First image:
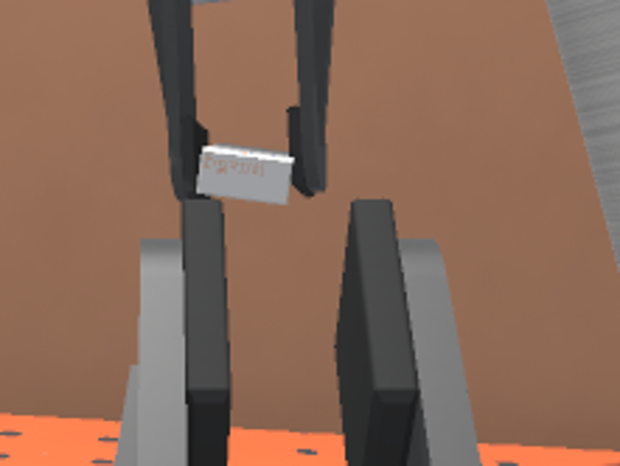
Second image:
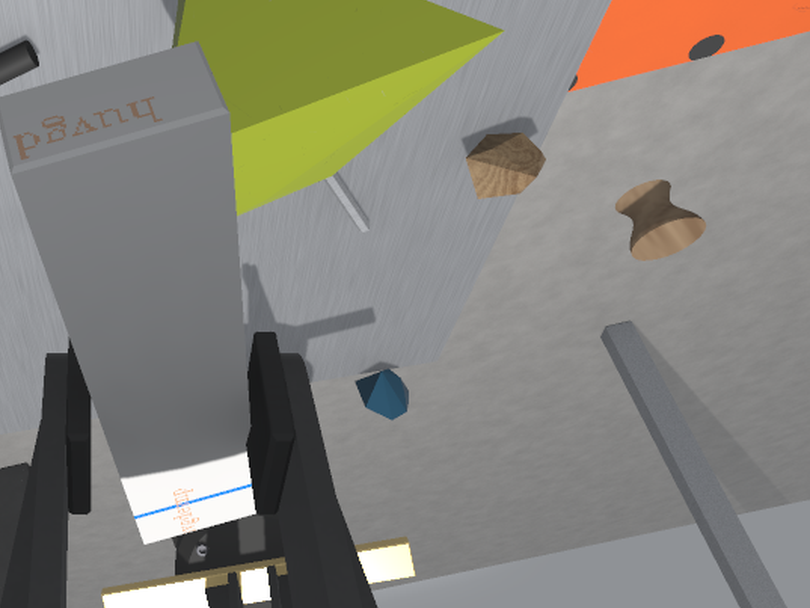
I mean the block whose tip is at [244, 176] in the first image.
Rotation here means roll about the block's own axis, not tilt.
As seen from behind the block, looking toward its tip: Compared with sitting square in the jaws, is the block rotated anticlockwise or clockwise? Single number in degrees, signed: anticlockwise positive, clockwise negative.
13
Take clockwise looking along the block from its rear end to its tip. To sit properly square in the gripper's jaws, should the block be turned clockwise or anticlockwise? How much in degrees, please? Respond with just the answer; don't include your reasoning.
13° clockwise
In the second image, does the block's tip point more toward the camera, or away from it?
Away
